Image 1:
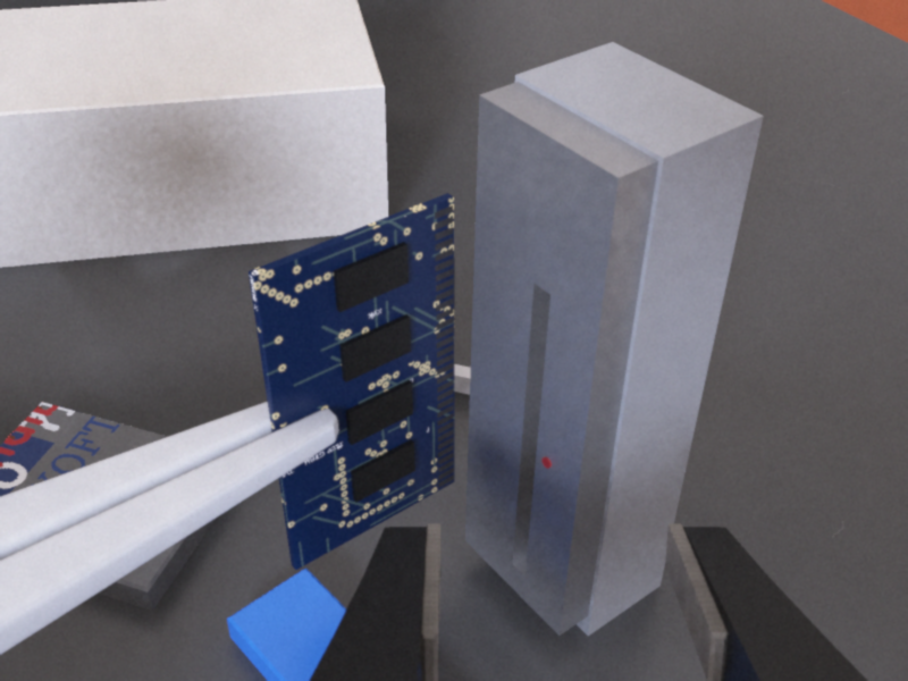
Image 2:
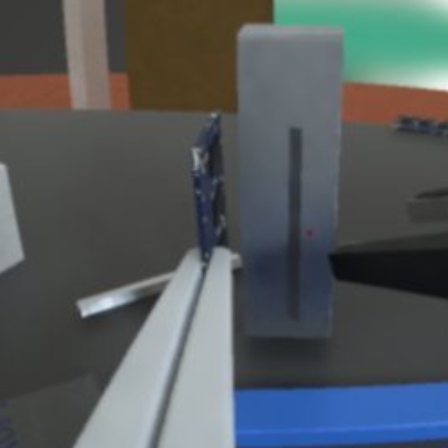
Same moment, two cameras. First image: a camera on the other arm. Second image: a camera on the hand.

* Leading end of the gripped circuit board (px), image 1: [452, 351]
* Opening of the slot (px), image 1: [529, 445]
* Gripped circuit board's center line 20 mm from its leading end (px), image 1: [357, 397]
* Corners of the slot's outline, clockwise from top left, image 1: [534, 282], [550, 294], [525, 576], [512, 563]
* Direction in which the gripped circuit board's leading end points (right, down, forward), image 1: [0.79, -0.38, 0.48]
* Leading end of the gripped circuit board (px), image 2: [223, 211]
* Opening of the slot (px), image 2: [294, 232]
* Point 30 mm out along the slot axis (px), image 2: [291, 284]
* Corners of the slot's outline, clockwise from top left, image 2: [289, 127], [302, 127], [298, 320], [287, 320]
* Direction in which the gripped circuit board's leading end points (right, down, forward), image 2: [0.00, -0.48, 0.88]
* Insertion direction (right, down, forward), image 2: [0.00, -0.48, 0.88]
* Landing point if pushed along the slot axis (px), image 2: [223, 211]
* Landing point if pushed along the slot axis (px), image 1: [453, 351]
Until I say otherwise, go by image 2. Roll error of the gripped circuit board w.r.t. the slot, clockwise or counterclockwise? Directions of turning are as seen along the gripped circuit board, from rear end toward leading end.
Counterclockwise
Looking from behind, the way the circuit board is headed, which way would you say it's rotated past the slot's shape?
Counterclockwise.
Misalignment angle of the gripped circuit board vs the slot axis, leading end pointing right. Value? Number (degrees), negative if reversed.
0.0
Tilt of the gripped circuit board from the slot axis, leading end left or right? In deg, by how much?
0.0 degrees
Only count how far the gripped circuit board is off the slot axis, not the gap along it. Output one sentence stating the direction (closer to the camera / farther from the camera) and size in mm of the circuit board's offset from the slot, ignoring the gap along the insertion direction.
The circuit board is 3 mm closer to the camera.
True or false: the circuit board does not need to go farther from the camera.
False
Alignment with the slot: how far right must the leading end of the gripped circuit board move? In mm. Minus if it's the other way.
22
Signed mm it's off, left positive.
22 mm
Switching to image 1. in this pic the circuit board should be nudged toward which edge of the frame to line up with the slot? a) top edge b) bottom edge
b
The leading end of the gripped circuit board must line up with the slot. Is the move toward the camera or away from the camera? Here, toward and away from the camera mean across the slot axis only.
Toward
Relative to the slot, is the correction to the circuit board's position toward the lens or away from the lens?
Toward the lens
